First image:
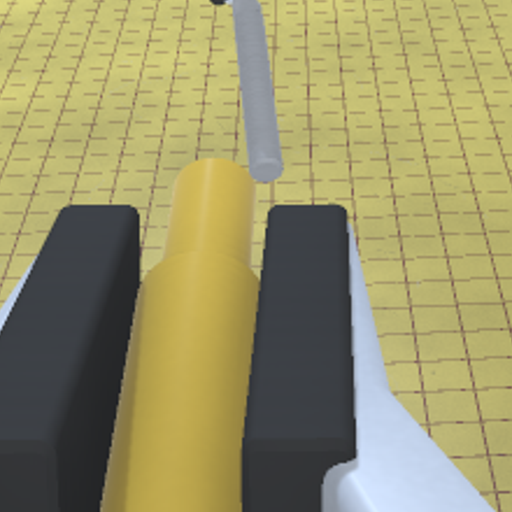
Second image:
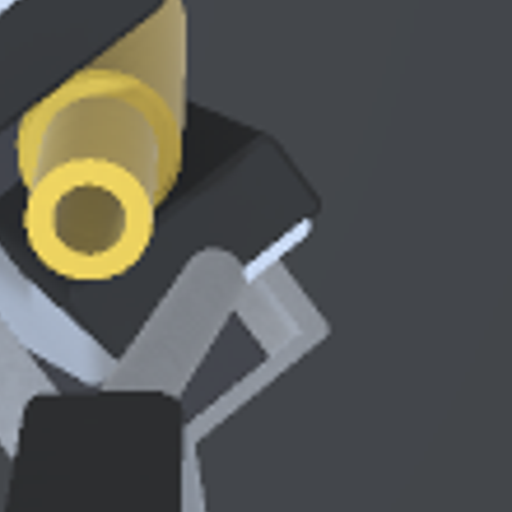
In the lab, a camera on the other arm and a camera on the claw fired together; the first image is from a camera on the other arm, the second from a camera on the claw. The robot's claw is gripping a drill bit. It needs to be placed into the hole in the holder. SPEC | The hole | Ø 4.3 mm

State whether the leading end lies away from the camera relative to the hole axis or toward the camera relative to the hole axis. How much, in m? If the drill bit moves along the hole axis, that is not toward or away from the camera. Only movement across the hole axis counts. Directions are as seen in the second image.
toward, 0.001 m
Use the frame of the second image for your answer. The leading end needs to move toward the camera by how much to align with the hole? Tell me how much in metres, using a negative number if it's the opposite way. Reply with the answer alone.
-0.001
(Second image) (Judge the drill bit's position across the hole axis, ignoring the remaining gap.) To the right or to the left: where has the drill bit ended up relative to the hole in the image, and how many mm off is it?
To the right, 7 mm
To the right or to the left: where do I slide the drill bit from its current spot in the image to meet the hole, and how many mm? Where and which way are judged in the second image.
To the left, 7 mm
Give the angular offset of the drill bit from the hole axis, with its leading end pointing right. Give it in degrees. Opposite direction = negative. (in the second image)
12
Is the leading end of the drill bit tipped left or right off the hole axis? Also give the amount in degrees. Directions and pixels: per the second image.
right, 12 degrees
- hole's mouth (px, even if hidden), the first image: [214, 191]
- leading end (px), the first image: [266, 172]
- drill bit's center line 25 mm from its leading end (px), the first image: [247, 9]
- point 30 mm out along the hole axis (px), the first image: [234, 21]
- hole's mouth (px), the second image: [89, 219]
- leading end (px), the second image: [216, 276]
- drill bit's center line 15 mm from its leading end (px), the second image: [151, 375]
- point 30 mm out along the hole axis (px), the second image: [61, 411]
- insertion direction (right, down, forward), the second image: [-0.03, -0.21, 0.98]
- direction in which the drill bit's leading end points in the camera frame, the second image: [0.19, -0.22, 0.96]
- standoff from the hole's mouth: 0.011 m
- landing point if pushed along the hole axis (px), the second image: [216, 213]
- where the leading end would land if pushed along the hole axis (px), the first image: [262, 246]
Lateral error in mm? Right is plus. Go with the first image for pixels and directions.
5 mm
